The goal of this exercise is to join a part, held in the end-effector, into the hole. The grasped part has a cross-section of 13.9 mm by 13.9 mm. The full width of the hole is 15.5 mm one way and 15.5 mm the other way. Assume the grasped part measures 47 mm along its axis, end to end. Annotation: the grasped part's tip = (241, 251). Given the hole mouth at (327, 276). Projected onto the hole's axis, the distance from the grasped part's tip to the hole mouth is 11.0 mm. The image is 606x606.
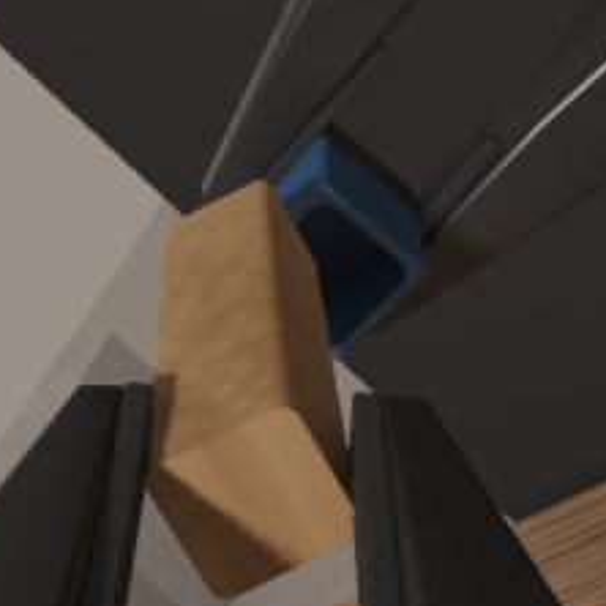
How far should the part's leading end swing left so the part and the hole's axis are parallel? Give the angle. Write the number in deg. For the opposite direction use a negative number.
-4.7

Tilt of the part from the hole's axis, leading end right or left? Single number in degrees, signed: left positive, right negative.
+4.7

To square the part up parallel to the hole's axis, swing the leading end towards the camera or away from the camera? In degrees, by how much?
2.2 degrees towards

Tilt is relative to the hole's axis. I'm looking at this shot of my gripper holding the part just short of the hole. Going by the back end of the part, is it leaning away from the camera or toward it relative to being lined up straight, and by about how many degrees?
Toward the camera, 2.2°

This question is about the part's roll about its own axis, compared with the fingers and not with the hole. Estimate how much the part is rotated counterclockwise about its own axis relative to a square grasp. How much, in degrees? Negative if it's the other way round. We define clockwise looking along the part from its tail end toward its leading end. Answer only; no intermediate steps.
+30.2

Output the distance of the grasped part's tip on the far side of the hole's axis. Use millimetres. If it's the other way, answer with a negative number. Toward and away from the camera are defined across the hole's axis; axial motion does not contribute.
-9

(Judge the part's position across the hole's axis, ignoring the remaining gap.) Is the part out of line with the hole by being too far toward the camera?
Yes

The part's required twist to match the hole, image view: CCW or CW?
CCW

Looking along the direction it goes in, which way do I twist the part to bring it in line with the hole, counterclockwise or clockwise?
Twist it 21.5° counterclockwise.

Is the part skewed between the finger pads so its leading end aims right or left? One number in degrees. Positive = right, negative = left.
-3.3
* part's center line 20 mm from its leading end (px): (245, 336)
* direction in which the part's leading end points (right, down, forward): [-0.06, -0.23, 0.97]
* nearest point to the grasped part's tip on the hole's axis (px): (327, 321)
